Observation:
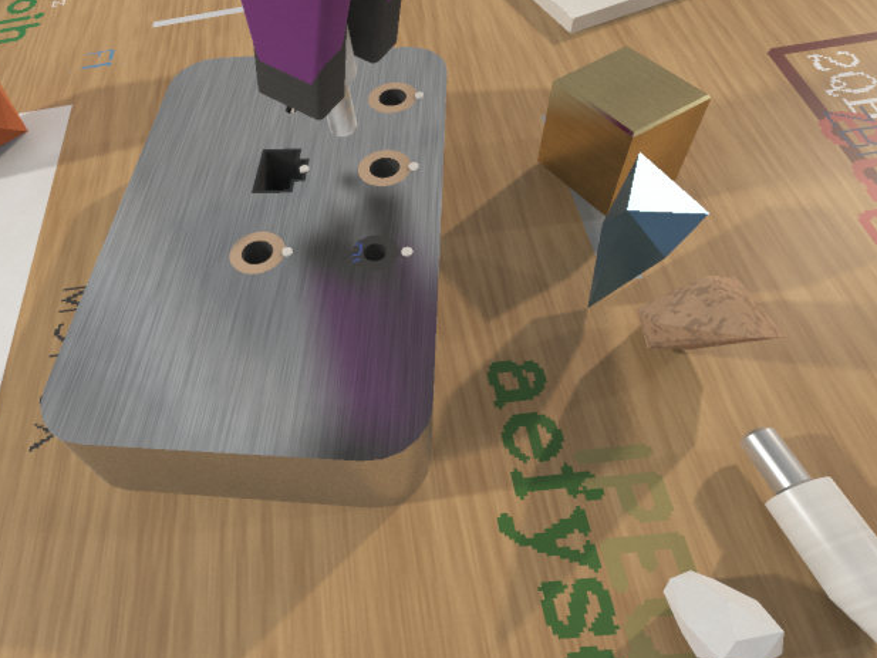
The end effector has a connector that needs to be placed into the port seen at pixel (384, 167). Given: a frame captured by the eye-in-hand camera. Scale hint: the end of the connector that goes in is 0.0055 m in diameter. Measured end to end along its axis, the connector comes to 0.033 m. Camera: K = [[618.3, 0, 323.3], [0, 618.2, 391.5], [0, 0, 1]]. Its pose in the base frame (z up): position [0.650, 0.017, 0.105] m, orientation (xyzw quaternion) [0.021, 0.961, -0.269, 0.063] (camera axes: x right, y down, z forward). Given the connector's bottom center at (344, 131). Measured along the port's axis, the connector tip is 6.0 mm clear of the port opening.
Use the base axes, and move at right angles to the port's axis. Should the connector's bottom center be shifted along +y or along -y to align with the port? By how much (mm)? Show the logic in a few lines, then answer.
Move right ≈ 7.4 mm, along [-1.00, -0.02, 0.00]
Move farther from the camera ≈ -5.1 mm, along [0.02, -1.00, 0.00]
y: 7.4 × -0.02 + -5.1 × -1.0 = 5.0 mm
Final answer: +y, 5.0 mm
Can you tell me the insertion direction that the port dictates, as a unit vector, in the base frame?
[0.00, 0.00, -1.00]
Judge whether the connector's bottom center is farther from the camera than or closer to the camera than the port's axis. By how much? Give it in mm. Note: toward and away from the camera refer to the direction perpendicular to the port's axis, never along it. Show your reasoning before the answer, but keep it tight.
Bottom at (344, 131), port at (384, 167)
Gap along the axis ≈ 6.0 mm
Pushed straight in, it lands at (347, 156)
Its miss has a component of 16.3 px farther from the camera
Scale that way ≈ 3.19 px/mm
Offset = 16.3 / 3.19 = 5.1 mm
Final answer: Farther, 5.1 mm
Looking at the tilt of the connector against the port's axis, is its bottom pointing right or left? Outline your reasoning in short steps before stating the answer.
Bottom at (344, 131)
10 mm back along its center line: (333, 83)
If it were straight, that would be at (339, 84)
The difference has a component of 5.9 px left
At about 5.31 px/mm, that's 5.9 / 5.31 = 1.1 mm
Its back end leans asin(1.1 / 10) = 6° that way, so its bottom points right
Final answer: Right
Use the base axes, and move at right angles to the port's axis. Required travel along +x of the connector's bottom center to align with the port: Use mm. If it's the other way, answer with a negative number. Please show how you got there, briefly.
Move right ≈ 7.4 mm, along [-1.00, -0.02, 0.00]
Move farther from the camera ≈ -5.1 mm, along [0.02, -1.00, 0.00]
x: 7.4 × -1.0 + -5.1 × 0.02 = -7.5 mm
Final answer: -7.5
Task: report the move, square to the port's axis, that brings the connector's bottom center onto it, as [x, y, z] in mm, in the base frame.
[-7.5, 5.0, 0.0]
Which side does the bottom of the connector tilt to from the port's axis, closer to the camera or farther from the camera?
Closer
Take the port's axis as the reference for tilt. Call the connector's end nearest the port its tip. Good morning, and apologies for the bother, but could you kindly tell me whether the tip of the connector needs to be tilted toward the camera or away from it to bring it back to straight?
Away
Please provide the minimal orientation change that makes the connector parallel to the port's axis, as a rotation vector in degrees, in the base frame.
[-6, -7, 0]
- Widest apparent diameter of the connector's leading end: 19 px
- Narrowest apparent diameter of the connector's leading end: 10 px
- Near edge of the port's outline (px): (385, 178)
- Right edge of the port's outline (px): (399, 165)
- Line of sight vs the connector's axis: 60°
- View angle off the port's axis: 51°
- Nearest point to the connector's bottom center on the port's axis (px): (383, 142)
